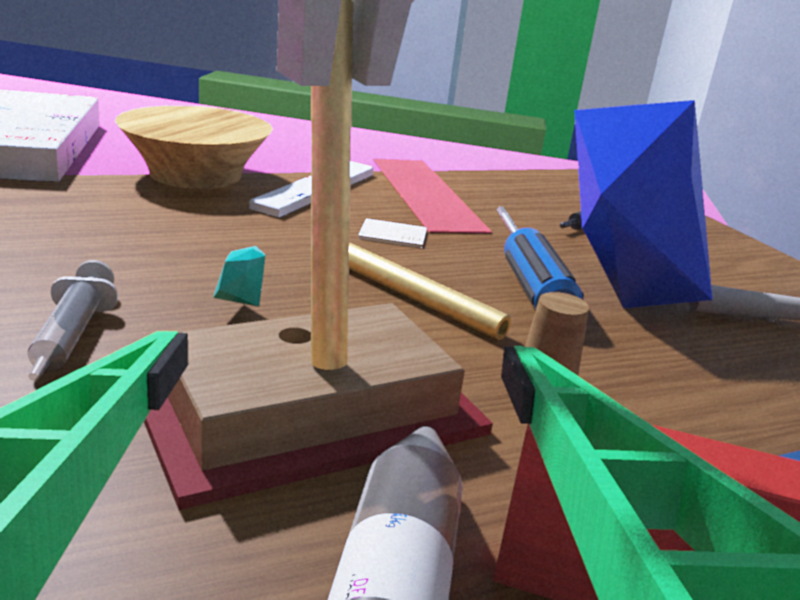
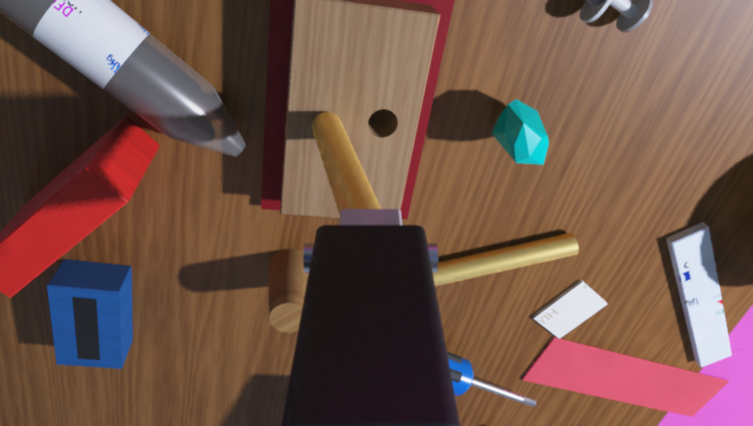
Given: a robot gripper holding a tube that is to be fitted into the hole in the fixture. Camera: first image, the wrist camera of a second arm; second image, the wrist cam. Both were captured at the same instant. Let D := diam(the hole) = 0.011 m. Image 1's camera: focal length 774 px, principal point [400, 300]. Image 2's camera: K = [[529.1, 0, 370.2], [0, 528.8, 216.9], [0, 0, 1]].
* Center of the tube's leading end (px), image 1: [329, 361]
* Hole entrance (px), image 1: [295, 335]
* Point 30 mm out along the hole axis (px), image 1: [301, 248]
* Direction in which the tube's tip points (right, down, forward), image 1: [-0.04, 0.94, 0.35]
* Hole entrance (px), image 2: [382, 123]
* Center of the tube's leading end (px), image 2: [326, 126]
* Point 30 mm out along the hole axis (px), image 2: [394, 159]
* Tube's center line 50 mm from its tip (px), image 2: [352, 193]
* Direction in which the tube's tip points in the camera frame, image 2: [-0.21, -0.52, 0.83]
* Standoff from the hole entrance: 1.4 mm
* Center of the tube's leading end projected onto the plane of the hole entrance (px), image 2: [326, 124]
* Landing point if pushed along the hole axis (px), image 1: [329, 365]
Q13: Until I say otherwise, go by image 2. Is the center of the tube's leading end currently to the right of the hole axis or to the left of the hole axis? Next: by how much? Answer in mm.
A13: Left, 20.1 mm
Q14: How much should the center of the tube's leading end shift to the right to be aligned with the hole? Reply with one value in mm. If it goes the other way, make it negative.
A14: 20.1
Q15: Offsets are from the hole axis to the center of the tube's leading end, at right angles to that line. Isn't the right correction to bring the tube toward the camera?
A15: No
